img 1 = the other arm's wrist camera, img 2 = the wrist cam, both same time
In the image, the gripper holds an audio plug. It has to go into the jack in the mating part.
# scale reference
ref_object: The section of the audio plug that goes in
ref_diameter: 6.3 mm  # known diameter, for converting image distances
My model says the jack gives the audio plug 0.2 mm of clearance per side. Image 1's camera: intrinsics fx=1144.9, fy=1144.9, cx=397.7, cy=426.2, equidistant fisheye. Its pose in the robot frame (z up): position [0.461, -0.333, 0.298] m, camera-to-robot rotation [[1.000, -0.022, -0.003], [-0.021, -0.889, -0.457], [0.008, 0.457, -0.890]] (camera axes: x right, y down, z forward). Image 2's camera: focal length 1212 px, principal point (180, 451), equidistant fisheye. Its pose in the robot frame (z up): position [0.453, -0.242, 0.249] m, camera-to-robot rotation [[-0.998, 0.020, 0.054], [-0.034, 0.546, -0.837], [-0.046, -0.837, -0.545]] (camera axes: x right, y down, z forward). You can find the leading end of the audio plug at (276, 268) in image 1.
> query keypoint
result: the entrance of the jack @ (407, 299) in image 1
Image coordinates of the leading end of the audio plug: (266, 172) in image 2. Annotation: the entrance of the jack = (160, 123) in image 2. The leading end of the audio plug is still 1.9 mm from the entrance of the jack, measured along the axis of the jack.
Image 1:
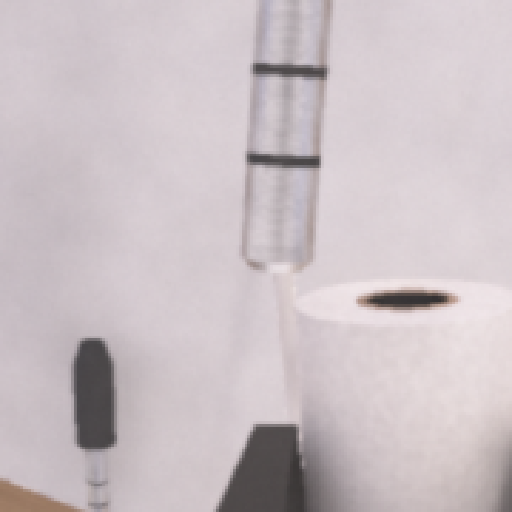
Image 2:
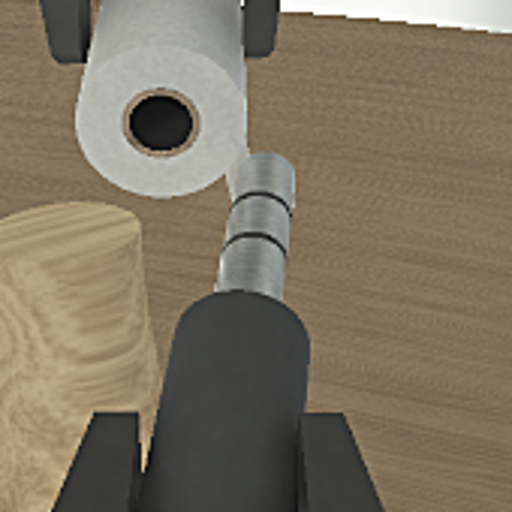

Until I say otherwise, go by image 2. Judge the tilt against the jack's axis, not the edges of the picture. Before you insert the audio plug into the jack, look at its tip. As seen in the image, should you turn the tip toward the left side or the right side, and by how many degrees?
The left side, 6 degrees

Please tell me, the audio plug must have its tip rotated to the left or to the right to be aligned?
To the left.

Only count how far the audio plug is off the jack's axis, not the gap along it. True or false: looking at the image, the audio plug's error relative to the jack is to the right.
True

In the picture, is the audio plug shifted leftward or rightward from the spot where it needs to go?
It's shifted rightward.

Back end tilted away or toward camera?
away

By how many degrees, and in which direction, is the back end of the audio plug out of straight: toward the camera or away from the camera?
2°, away from the camera

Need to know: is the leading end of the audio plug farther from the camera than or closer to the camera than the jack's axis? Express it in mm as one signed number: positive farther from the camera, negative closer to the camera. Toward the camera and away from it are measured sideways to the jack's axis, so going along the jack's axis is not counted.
+5
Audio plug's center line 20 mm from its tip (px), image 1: (292, 35)
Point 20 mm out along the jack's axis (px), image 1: (401, 53)
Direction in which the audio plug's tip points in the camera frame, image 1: [-0.08, 0.95, 0.29]
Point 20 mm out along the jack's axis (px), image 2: (152, 219)
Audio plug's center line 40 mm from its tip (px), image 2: (230, 421)
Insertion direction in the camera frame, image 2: [0.03, -0.67, 0.74]
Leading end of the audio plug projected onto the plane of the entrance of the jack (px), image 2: (266, 164)
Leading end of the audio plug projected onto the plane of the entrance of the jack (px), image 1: (277, 290)

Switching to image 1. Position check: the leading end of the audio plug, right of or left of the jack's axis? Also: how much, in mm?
Left, 11 mm
